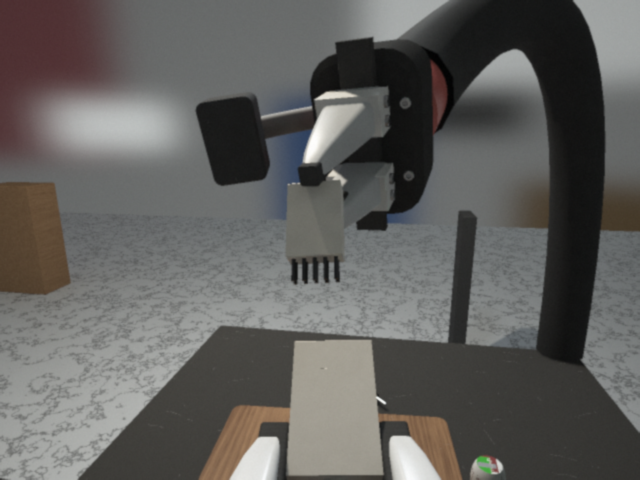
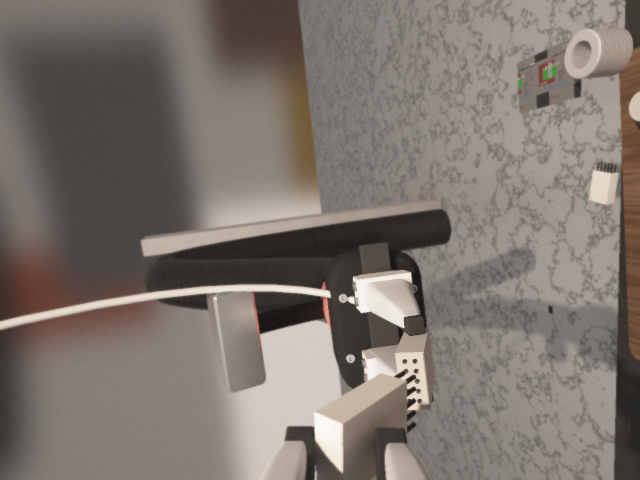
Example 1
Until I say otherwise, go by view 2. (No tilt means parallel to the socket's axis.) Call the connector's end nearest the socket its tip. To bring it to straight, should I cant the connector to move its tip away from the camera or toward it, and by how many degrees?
Tip away from the camera, 9°

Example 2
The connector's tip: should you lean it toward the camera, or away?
away

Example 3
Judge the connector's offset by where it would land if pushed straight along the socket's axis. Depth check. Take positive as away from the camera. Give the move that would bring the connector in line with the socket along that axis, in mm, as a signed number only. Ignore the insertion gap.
+5.7

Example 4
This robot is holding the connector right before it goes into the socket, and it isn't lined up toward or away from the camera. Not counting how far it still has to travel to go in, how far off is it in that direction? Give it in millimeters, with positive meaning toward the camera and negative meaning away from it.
+5.7 mm

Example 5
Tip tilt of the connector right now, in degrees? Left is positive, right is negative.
-23°

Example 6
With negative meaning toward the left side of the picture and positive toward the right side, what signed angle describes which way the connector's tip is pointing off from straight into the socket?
+23°

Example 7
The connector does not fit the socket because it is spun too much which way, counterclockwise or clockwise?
clockwise

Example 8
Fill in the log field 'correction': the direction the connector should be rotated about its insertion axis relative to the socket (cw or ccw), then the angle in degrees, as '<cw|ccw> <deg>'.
ccw 8

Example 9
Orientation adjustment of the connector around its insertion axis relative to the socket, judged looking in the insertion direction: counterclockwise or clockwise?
counterclockwise
